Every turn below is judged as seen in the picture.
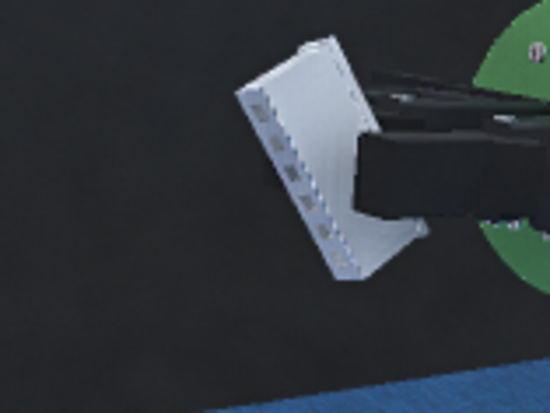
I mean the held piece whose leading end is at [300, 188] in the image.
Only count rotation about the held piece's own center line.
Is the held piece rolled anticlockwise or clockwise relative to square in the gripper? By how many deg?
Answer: Anticlockwise, 18°
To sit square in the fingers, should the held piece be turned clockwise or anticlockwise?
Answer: Clockwise
